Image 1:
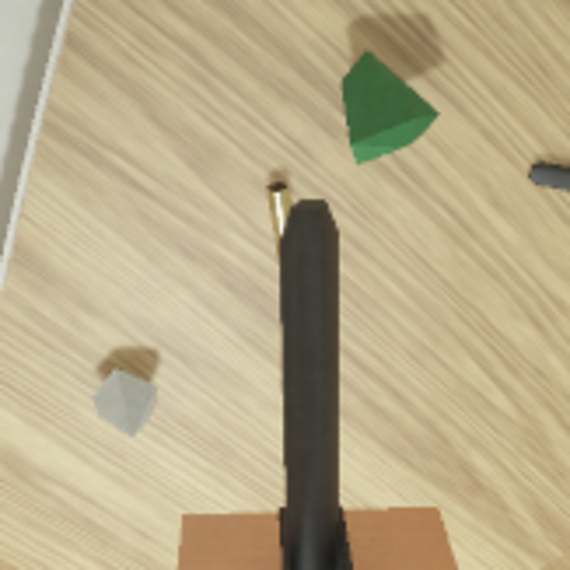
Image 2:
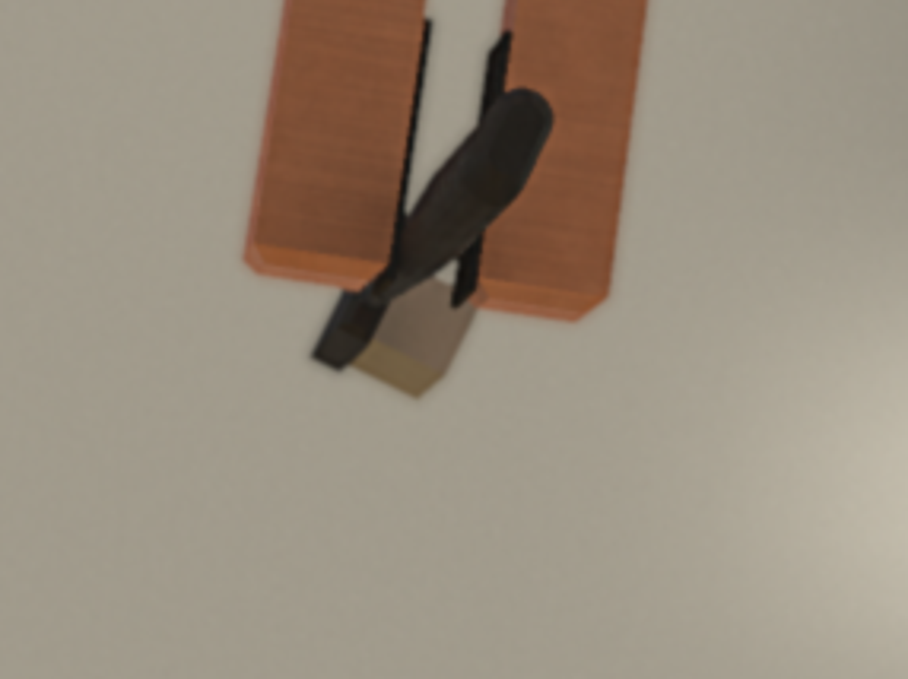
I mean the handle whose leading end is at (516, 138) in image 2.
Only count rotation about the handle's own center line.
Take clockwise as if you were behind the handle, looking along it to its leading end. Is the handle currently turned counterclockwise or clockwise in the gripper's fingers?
Counterclockwise

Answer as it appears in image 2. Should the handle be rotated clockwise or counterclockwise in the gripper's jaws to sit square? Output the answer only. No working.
Counterclockwise

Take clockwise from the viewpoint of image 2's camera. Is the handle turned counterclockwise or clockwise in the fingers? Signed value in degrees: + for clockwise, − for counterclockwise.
18

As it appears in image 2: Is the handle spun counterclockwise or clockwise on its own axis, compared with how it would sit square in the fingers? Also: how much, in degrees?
18° clockwise
